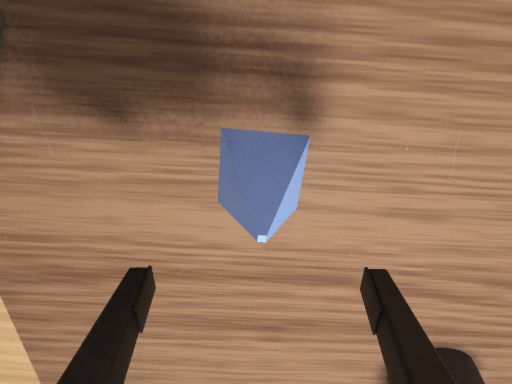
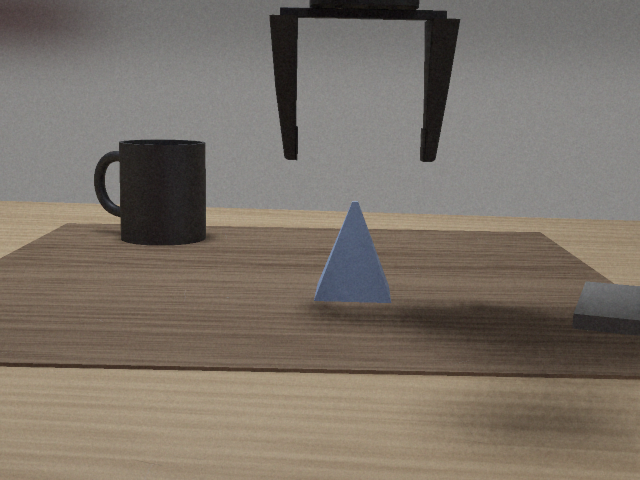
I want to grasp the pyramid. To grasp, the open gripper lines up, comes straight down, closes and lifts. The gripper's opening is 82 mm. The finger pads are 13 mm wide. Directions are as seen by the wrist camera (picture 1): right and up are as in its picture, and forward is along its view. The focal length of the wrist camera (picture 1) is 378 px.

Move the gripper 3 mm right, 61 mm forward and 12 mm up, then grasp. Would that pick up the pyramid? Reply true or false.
false

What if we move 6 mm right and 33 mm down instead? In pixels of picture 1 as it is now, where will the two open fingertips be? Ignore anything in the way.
(168, 360) and (376, 362)

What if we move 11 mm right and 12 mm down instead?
(180, 307) and (389, 308)

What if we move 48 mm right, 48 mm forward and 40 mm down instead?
(270, 332) and (428, 334)

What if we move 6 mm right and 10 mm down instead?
(168, 301) and (376, 302)

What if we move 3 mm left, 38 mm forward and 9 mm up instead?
(168, 241) and (334, 243)

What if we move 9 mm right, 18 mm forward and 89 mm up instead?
(184, 66) and (370, 67)

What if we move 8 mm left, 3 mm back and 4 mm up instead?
(131, 269) and (343, 270)
